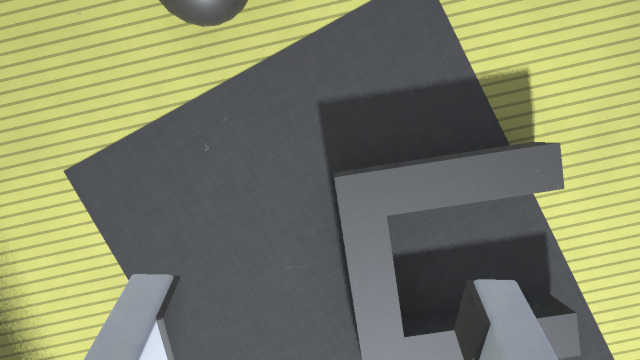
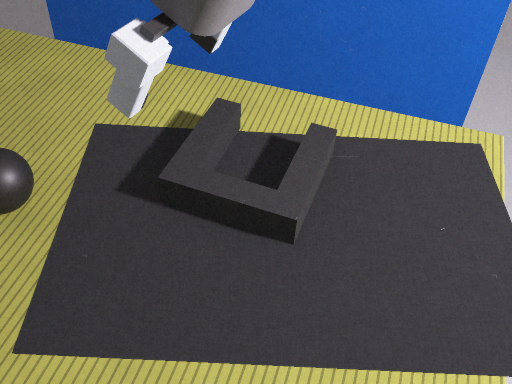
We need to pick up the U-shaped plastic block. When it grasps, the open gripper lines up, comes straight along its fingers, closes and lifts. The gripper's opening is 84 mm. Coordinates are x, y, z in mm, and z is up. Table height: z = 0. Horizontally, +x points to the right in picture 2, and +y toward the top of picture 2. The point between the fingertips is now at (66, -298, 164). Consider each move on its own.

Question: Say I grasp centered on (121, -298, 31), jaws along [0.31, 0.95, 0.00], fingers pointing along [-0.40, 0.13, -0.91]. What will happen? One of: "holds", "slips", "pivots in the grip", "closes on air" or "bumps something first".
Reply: holds

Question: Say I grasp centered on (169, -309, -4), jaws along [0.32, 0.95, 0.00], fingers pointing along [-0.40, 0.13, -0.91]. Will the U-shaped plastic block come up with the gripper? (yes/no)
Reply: no

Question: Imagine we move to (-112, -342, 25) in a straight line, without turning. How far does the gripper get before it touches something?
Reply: About 200 mm

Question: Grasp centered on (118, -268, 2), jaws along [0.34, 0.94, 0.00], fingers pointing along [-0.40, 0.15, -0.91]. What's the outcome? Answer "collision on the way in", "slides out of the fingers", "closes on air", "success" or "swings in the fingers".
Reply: collision on the way in

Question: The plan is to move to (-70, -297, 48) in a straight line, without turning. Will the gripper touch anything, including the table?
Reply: No

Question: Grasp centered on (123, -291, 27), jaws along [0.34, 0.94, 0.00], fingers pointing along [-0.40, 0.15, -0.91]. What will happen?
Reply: It's held firmly, and lifts cleanly.
